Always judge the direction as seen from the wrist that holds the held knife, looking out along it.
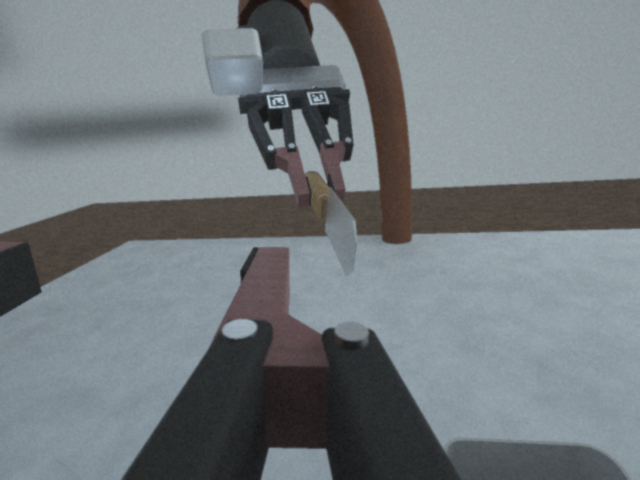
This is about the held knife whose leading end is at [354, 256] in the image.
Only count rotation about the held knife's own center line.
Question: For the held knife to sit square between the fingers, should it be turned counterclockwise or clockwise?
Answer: clockwise
